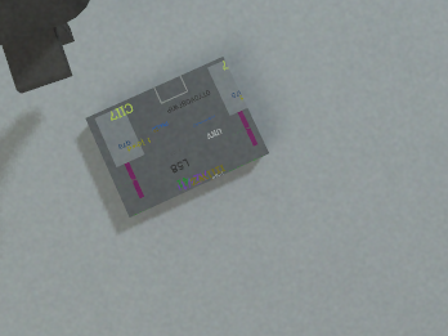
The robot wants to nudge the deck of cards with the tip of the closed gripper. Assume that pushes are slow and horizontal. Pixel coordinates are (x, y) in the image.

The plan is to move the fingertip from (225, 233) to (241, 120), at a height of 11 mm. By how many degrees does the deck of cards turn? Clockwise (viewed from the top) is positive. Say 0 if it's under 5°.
-30
